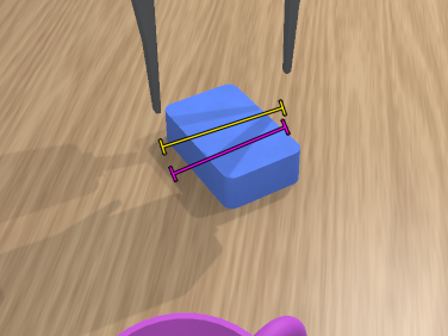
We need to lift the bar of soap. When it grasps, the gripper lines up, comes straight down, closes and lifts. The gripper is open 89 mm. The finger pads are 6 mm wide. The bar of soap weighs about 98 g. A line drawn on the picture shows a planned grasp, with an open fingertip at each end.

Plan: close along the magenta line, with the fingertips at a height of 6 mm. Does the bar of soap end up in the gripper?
Yes
